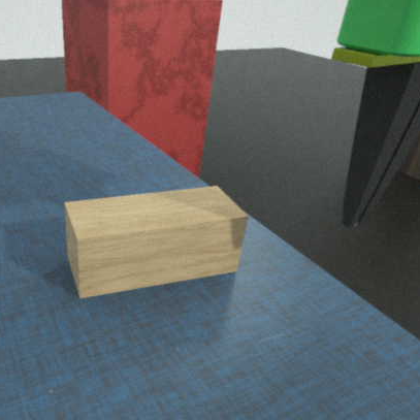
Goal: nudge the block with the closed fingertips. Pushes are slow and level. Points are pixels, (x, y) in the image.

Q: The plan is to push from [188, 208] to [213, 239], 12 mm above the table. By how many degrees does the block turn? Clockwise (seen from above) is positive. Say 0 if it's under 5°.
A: 18
